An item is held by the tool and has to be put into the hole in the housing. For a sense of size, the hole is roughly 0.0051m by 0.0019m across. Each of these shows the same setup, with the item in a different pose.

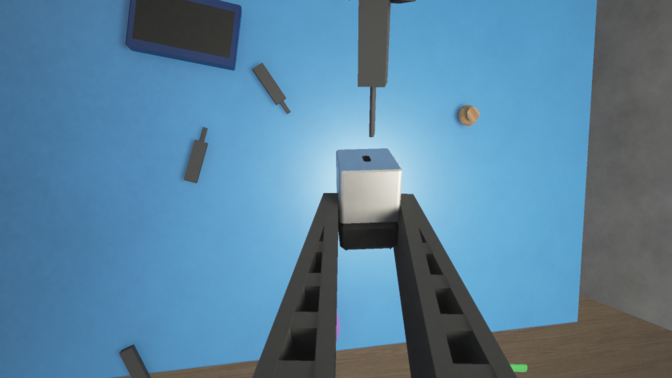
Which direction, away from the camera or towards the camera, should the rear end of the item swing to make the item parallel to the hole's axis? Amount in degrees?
0.0°
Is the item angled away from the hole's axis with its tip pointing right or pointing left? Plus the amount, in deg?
0.0°
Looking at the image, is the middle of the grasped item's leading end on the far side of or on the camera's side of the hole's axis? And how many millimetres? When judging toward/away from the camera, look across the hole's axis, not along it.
Far side, 4 mm
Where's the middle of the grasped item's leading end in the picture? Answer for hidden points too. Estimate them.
[371, 135]
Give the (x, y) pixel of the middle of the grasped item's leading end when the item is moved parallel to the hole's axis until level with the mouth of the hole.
[371, 154]
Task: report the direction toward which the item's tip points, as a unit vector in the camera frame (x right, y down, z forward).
[0.01, 0.92, 0.39]

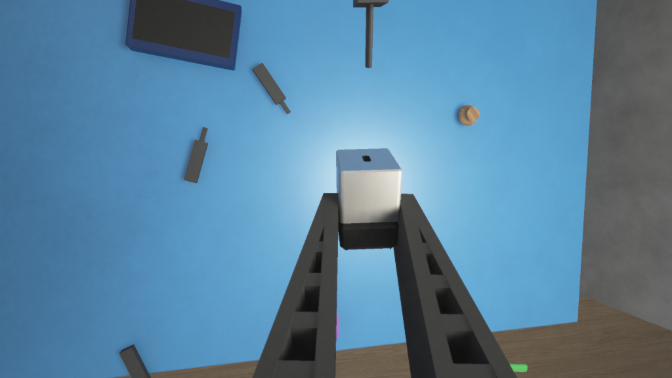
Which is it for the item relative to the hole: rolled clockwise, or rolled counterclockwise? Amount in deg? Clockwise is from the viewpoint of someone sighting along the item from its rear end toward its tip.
0.0°
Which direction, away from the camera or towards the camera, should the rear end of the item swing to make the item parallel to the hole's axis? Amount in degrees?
0.0°
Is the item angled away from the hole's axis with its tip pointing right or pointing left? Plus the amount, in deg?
0.0°
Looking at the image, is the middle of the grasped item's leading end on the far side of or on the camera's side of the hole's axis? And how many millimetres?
0 mm
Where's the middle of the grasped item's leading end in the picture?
[368, 67]
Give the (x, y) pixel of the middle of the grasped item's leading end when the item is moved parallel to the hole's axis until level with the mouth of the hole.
[366, 158]
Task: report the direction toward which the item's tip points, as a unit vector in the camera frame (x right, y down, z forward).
[0.01, 0.92, 0.39]

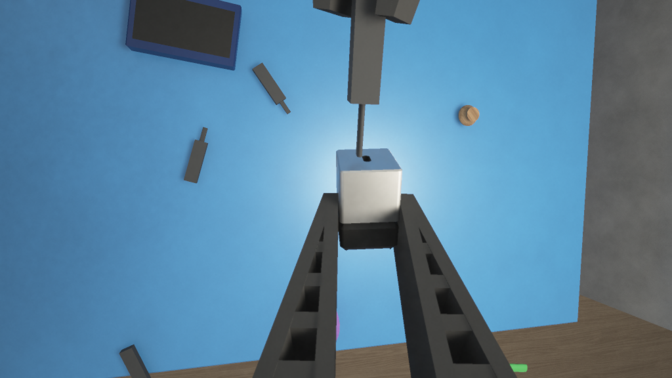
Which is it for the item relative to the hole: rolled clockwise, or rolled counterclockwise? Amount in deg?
Clockwise, 0.2°
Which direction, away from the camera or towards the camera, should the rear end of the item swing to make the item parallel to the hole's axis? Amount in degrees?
Towards, 5.0°
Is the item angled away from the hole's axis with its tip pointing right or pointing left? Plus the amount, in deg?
Left, 2.7°
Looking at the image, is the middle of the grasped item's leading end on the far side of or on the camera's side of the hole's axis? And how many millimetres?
Camera's side, 3 mm
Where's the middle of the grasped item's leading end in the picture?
[358, 155]
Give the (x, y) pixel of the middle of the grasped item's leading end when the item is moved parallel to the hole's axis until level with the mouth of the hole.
[358, 162]
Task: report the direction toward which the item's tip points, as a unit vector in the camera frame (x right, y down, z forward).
[-0.04, 0.95, 0.32]

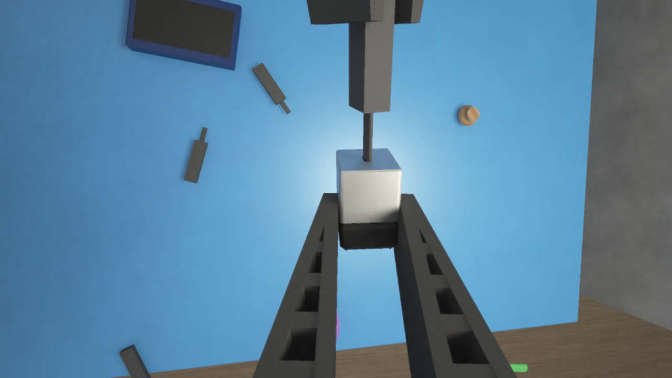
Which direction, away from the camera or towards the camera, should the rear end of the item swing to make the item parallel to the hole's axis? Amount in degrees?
0.0°
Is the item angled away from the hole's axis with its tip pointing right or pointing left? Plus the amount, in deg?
0.0°
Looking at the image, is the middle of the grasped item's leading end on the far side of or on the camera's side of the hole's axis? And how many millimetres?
Camera's side, 1 mm
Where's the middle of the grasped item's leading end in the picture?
[367, 159]
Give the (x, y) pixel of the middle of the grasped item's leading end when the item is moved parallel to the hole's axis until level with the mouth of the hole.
[367, 160]
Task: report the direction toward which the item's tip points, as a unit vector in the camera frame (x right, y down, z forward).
[0.01, 0.92, 0.39]

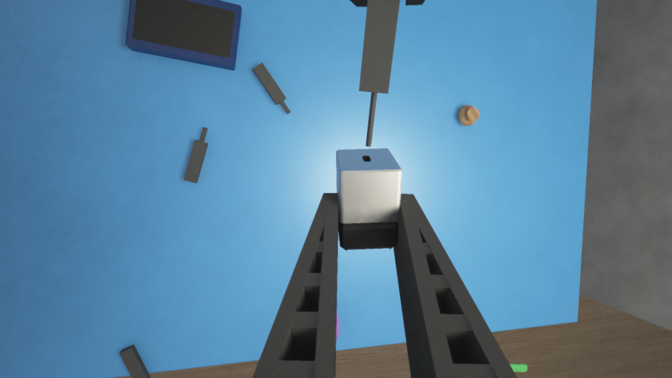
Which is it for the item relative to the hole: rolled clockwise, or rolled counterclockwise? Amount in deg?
Clockwise, 11.7°
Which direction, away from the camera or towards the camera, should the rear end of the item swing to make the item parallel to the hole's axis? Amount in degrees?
Towards, 3.0°
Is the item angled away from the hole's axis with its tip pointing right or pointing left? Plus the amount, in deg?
Left, 5.0°
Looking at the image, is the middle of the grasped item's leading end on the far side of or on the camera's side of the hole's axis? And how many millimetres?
Camera's side, 3 mm
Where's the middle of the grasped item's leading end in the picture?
[368, 144]
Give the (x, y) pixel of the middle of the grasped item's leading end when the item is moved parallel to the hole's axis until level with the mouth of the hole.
[368, 162]
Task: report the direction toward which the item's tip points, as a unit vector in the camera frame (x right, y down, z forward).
[-0.08, 0.93, 0.35]

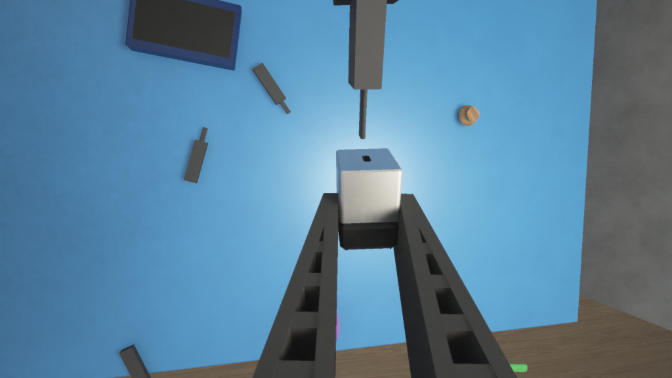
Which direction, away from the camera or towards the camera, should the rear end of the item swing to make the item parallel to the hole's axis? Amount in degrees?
Away, 2.0°
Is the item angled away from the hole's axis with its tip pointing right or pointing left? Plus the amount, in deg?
Left, 1.4°
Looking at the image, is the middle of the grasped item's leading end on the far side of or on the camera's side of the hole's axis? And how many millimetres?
Far side, 3 mm
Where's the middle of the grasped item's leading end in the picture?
[361, 137]
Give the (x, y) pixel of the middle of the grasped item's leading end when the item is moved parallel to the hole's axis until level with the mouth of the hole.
[361, 155]
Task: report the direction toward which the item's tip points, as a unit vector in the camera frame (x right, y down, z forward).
[-0.01, 0.90, 0.43]

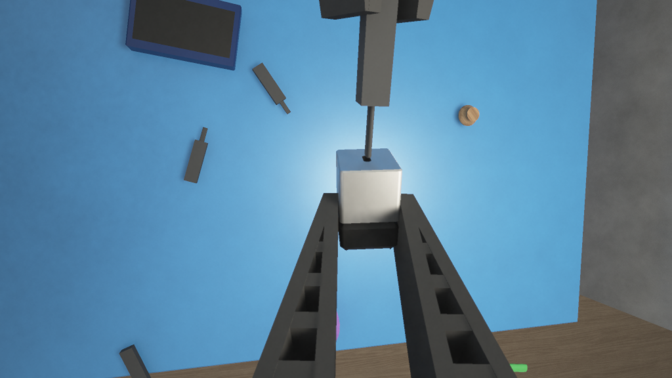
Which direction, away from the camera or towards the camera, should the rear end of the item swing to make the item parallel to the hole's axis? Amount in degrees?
Towards, 3.6°
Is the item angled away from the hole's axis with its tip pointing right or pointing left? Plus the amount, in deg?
Left, 2.6°
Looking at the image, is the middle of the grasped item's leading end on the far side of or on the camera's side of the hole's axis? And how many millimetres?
Camera's side, 2 mm
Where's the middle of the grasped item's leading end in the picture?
[367, 155]
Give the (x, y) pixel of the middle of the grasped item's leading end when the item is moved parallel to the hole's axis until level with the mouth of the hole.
[367, 160]
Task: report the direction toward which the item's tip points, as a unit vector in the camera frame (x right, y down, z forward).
[-0.04, 0.94, 0.34]

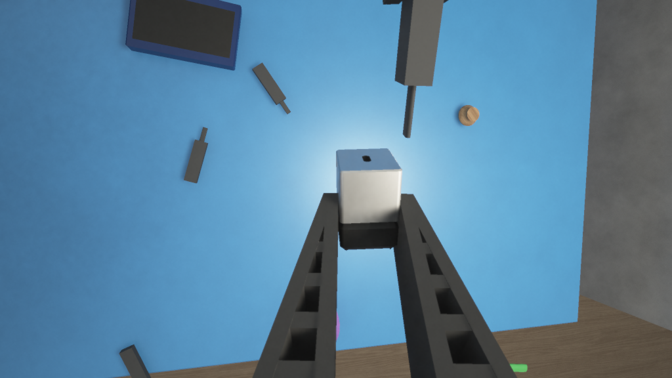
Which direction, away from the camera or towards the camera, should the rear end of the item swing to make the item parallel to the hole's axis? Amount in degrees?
Towards, 0.7°
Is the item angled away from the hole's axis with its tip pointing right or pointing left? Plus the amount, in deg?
Left, 2.5°
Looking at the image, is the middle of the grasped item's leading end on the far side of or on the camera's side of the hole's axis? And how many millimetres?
Far side, 2 mm
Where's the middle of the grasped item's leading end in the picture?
[406, 136]
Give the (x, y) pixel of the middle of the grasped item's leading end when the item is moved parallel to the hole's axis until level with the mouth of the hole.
[404, 157]
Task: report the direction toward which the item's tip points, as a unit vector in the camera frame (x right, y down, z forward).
[-0.03, 0.92, 0.39]
